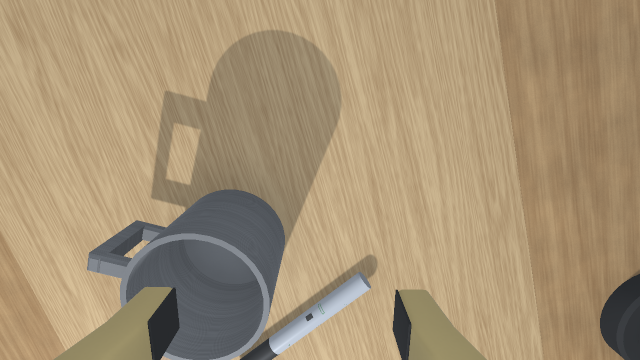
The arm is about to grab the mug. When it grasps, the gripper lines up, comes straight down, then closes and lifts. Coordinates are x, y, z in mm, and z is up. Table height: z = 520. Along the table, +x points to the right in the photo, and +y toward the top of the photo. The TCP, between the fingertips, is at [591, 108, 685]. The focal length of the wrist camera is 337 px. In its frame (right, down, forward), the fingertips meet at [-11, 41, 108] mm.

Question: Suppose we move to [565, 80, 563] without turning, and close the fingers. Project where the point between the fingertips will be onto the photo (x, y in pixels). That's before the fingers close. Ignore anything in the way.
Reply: [265, 236]

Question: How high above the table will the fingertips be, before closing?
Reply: 43 mm

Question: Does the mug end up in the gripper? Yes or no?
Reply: Yes

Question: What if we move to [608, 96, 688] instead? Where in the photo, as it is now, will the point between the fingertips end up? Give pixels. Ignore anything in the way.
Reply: [337, 347]

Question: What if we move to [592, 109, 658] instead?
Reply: [294, 264]

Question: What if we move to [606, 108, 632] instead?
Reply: [326, 239]

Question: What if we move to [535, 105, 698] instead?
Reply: [83, 345]

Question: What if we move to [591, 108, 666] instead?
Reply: [290, 277]

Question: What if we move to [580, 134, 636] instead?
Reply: [269, 189]

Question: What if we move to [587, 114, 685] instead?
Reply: [269, 292]
